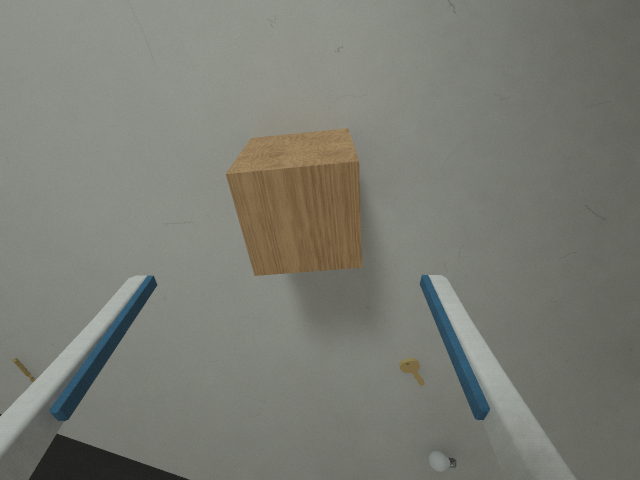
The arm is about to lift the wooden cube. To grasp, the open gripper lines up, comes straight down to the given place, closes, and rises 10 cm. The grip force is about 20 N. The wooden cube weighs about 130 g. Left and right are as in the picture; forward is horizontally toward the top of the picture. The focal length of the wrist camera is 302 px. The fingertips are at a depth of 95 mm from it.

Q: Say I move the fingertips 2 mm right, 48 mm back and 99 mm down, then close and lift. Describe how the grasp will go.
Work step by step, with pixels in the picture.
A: Open fingertips: (246, 236) and (369, 236)
Their height above the table: 19 mm
Way in: clear.
The fingers overlap it by 41 mm from their tips.
They meet a corner or a slope.
That's too steep for friction to hold.
Answer: It slips out as the fingers close.
